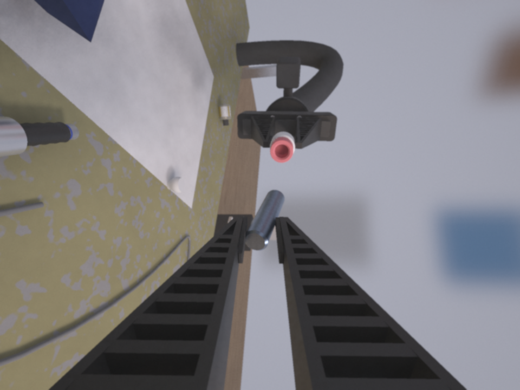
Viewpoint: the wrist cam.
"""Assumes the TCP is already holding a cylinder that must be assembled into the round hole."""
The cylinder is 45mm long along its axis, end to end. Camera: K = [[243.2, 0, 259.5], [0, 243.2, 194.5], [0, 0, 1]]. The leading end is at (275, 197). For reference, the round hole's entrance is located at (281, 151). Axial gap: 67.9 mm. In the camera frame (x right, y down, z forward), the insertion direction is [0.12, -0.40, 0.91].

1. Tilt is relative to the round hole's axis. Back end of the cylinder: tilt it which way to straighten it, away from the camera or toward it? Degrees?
Toward the camera, 4°
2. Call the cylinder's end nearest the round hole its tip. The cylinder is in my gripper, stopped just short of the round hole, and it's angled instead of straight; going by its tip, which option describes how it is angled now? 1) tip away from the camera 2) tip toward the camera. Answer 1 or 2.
2
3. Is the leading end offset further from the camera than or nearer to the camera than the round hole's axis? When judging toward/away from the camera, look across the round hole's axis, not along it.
Further
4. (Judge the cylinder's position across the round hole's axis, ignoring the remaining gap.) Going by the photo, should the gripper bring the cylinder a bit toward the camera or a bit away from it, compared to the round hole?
A bit toward the camera, 11.8 mm.
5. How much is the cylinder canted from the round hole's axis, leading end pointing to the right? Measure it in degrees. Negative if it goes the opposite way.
8
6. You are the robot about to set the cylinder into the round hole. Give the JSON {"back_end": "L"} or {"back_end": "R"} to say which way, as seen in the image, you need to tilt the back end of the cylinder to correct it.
{"back_end": "R"}
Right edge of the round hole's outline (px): (288, 152)
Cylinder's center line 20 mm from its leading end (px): (268, 214)
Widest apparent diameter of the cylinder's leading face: 15 px
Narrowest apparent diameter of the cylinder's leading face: 13 px
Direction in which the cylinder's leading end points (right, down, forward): [0.26, -0.44, 0.86]
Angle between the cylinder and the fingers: 16°
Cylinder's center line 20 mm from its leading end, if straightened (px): (273, 212)
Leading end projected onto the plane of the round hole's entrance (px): (280, 165)
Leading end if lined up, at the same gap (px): (276, 179)
